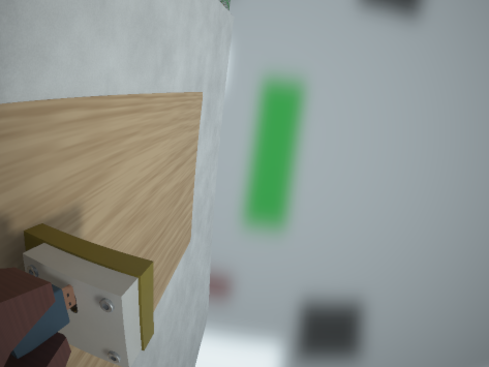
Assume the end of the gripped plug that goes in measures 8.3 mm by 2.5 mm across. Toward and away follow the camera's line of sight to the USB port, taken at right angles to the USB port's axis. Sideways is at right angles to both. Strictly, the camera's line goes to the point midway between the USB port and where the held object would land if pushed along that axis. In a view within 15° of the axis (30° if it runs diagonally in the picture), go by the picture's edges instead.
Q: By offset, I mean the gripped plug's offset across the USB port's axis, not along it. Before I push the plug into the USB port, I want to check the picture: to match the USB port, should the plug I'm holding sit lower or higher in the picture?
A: lower
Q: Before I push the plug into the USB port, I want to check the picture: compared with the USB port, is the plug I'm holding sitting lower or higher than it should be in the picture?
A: higher
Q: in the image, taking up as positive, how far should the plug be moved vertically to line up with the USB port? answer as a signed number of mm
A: -2.1 mm
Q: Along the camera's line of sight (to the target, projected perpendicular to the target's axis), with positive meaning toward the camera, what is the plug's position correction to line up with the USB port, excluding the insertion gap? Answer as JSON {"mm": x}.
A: {"mm": -3.9}
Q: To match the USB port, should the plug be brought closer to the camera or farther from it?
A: Farther
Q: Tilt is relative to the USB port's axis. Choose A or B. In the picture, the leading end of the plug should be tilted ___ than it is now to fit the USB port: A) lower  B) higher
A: B
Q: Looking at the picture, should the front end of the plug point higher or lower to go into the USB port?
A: higher
